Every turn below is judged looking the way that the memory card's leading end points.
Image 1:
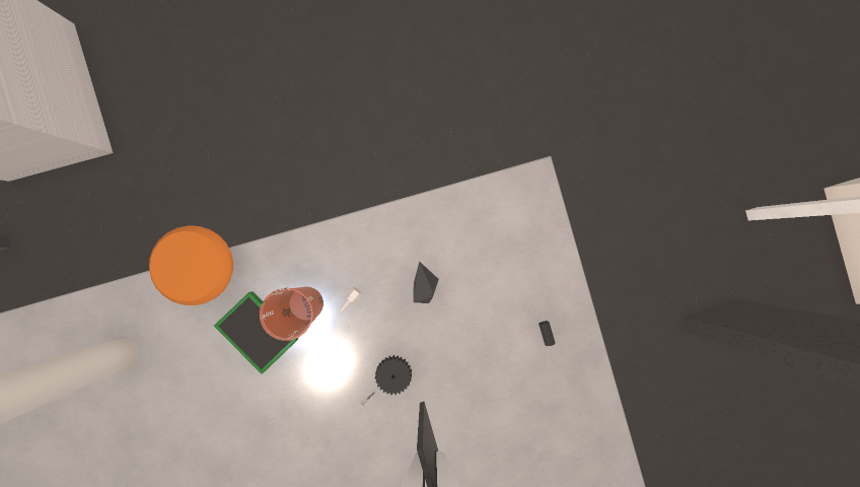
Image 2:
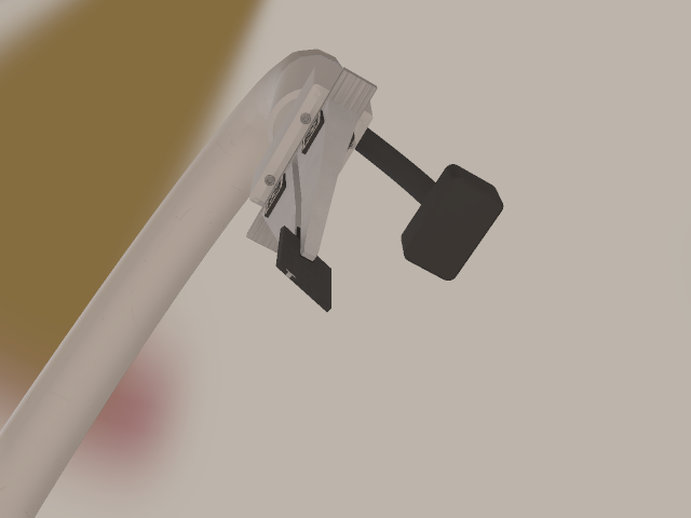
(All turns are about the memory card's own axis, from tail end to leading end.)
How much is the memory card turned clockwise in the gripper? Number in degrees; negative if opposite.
-16
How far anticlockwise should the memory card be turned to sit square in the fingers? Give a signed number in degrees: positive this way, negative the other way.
-16
